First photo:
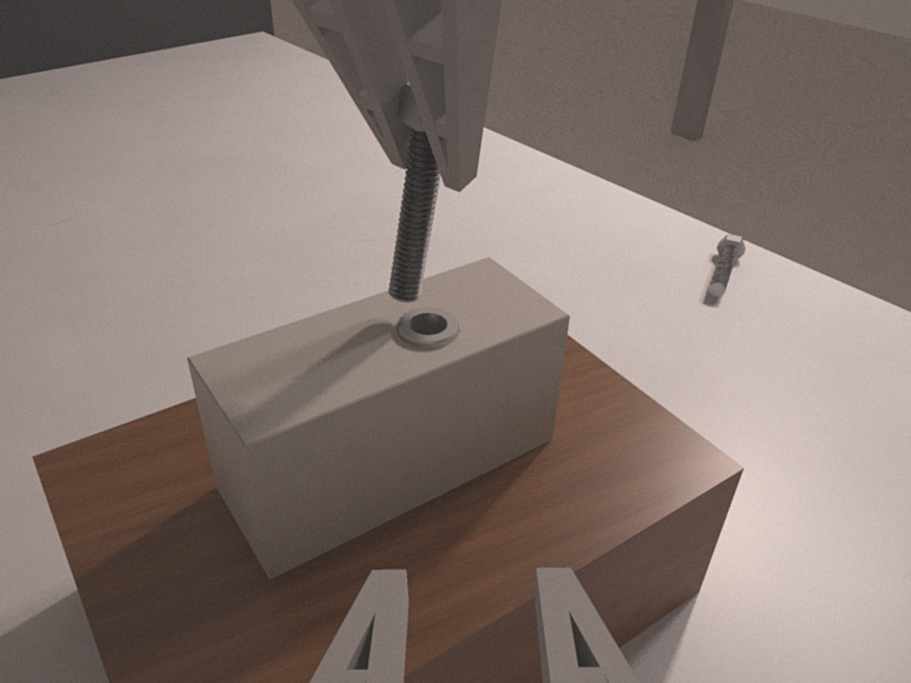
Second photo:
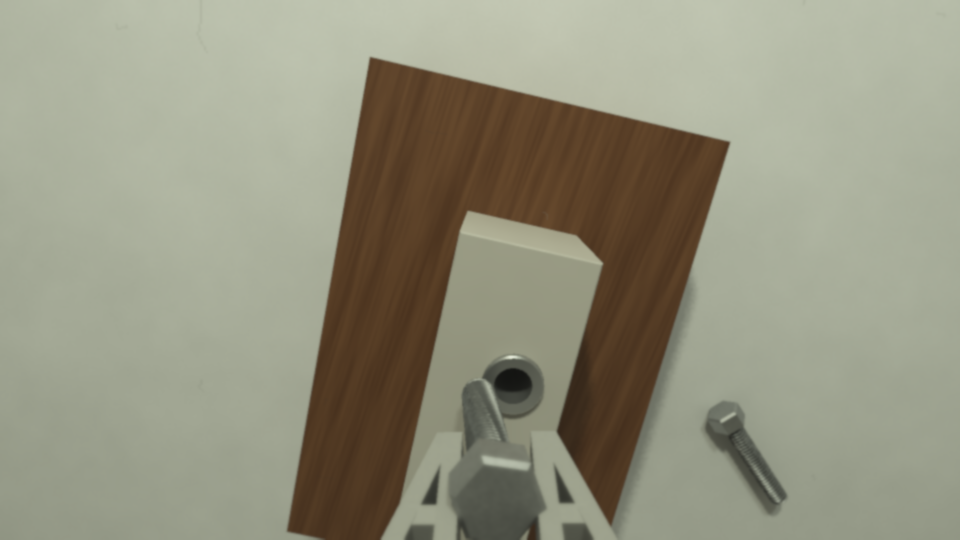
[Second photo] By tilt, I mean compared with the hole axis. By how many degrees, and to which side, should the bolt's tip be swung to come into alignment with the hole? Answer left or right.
4.8 degrees, right
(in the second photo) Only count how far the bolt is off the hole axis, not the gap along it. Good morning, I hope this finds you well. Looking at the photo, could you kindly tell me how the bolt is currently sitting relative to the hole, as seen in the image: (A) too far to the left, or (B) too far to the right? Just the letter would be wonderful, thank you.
A
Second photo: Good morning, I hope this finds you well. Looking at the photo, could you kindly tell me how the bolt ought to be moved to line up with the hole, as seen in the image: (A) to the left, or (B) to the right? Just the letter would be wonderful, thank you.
B
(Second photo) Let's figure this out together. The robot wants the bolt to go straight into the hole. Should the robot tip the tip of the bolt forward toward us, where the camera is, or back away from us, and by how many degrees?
Forward toward us, 6.9 degrees.
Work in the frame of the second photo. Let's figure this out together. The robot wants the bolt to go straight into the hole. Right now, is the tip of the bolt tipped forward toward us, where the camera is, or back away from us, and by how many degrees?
Back away from us, 6.9 degrees.
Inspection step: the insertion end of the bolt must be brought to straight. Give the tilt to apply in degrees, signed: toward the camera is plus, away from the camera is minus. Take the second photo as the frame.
6.9°
